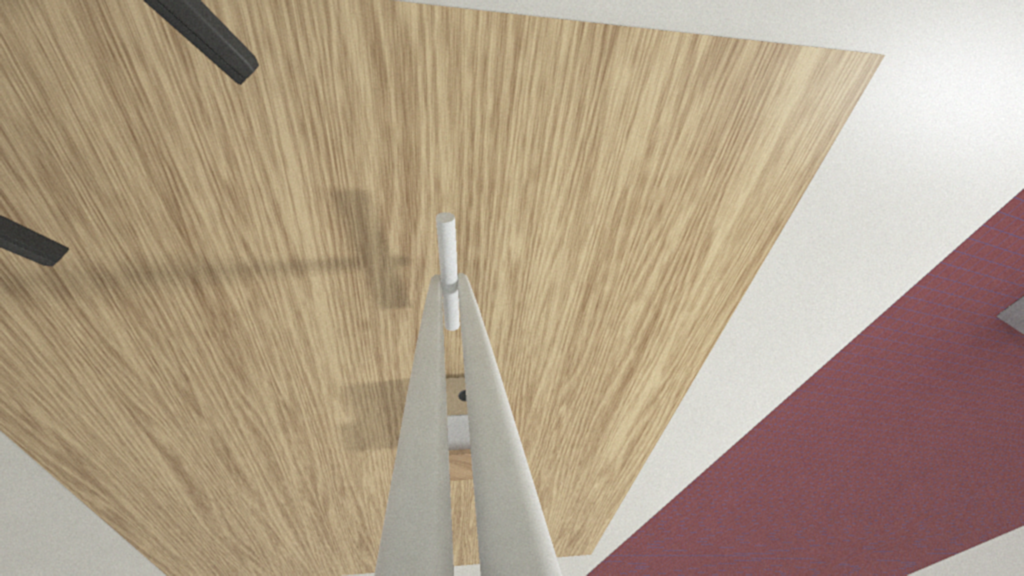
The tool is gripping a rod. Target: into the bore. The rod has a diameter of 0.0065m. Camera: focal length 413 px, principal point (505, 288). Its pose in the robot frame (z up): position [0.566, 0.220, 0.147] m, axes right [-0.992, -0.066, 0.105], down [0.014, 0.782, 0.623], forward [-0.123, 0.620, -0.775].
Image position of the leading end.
(451, 325)

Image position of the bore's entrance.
(465, 395)

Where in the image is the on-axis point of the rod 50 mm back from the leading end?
(446, 231)

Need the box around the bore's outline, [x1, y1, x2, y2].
[458, 389, 472, 401]

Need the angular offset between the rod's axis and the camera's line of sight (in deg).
41°

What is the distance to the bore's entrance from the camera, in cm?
21.9 cm

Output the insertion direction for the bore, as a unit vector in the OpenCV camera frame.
[-0.05, 0.78, 0.62]

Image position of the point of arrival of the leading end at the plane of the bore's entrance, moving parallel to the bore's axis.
(455, 393)

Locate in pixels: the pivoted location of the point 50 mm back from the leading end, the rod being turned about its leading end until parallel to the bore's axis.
(447, 225)

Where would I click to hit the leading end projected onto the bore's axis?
(463, 326)

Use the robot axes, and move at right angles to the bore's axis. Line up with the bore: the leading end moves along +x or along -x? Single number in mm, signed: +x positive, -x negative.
-5

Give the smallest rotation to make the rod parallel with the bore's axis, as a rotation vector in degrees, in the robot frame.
[5, 0, 0]

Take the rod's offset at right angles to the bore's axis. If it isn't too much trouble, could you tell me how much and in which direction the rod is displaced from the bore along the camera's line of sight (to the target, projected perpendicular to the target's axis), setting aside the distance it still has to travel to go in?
2 mm away from the camera

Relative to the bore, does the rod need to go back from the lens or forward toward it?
Forward toward the lens, 2 mm.

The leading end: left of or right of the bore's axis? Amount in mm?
Left, 5 mm

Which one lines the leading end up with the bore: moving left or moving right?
Right

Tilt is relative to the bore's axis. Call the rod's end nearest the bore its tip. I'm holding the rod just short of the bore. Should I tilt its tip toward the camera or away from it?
Toward the camera.

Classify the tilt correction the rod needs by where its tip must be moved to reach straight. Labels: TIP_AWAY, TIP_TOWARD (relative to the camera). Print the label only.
TIP_TOWARD

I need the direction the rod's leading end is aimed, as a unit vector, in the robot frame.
[-0.03, 1.00, -0.09]

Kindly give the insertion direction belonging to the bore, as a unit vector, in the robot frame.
[-0.02, 1.00, 0.00]

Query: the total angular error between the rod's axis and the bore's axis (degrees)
5°
